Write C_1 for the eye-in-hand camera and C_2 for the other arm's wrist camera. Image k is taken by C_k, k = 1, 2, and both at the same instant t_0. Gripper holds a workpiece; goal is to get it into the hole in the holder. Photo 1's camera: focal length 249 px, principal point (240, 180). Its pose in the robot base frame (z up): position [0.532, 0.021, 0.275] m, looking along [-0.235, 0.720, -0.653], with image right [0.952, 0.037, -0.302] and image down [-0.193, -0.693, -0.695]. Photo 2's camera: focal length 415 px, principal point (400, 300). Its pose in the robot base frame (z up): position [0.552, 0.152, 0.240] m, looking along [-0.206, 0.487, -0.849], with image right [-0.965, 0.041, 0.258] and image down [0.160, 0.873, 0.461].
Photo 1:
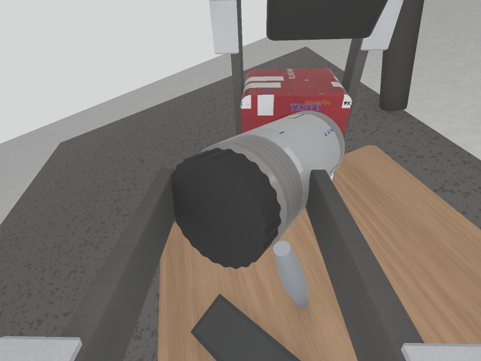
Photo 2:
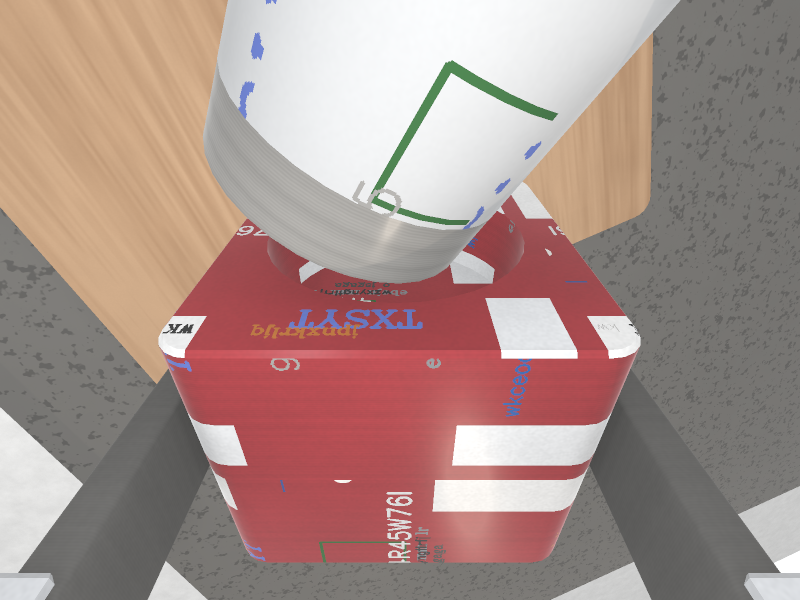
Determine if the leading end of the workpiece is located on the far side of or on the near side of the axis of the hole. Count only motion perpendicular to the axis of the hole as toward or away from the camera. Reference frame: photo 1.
Near side

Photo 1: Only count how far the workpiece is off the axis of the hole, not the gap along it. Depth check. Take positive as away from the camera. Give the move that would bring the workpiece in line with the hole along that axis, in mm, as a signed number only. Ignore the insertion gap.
+7.6

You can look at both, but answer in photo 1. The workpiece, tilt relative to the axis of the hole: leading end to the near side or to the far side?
Far side
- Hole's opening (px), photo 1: (292, 148)
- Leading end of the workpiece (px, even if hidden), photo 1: (308, 146)
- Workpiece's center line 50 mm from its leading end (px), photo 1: (278, 167)
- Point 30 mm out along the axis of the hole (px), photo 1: (295, 169)
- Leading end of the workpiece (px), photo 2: (345, 185)
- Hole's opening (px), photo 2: (396, 231)
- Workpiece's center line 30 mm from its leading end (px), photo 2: (423, 30)
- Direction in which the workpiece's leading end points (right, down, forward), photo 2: [-0.47, 0.58, 0.66]
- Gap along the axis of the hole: 14.9 mm
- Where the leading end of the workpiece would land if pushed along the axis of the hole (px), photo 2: (350, 252)
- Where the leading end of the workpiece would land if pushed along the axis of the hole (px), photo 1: (306, 136)

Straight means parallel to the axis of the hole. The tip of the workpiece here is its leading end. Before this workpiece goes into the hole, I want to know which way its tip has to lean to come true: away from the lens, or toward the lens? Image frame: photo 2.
Toward the lens

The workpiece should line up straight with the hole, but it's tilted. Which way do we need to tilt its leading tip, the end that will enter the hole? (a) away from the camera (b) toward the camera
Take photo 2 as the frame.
b
